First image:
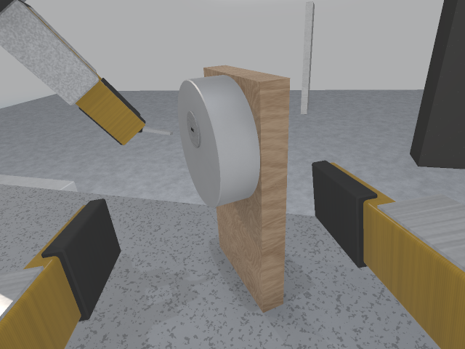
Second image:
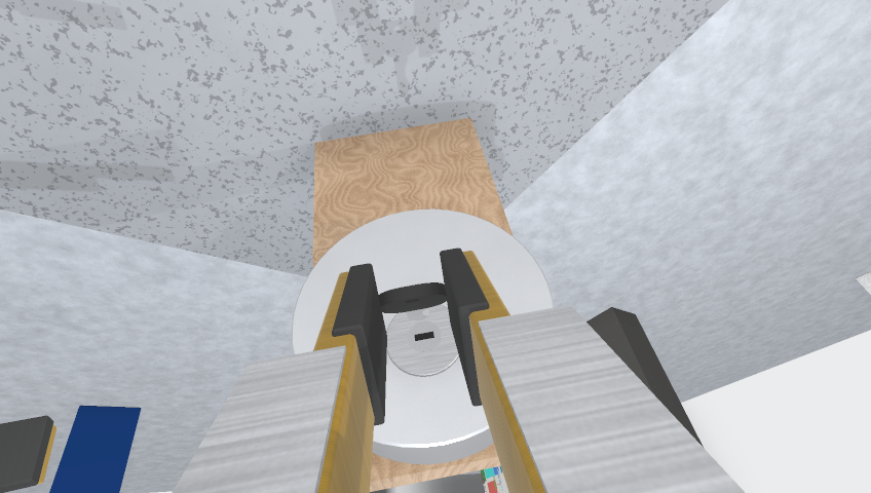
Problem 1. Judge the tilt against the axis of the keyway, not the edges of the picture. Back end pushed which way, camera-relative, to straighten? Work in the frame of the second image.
Away from the camera.

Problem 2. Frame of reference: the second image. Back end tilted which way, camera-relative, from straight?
Toward the camera.

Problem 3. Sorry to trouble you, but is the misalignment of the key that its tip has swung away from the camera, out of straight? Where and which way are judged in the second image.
Yes
